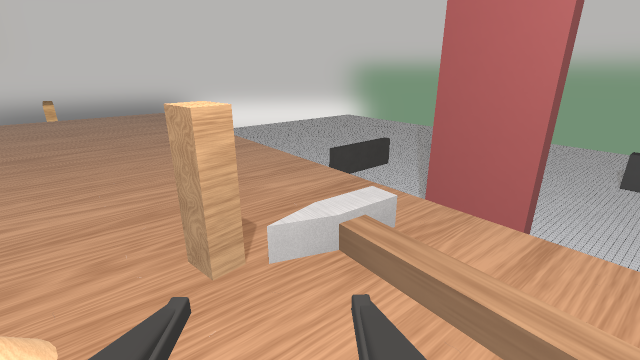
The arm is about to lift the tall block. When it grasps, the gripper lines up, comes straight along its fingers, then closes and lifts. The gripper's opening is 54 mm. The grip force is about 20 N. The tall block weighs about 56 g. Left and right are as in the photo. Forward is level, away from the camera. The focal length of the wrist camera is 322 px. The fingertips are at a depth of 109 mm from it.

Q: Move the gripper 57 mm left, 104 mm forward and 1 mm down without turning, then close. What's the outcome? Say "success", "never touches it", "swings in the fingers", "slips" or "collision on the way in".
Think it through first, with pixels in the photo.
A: Open fingertips: (163, 193) and (247, 192)
Their height above the table: 55 mm
Way in: clear.
The fingers overlap it by 17 mm from their tips.
They meet a corner or a slope.
That's too steep for friction to hold.
Answer: slips

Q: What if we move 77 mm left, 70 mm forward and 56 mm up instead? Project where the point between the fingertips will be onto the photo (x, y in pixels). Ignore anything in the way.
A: (126, 109)

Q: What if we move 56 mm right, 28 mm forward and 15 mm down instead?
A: (411, 287)

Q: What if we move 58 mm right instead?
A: (444, 303)

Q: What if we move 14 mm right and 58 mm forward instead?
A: (314, 224)

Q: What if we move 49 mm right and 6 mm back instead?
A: (423, 316)

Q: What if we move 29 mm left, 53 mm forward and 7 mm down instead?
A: (229, 243)

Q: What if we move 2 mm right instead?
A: (278, 303)
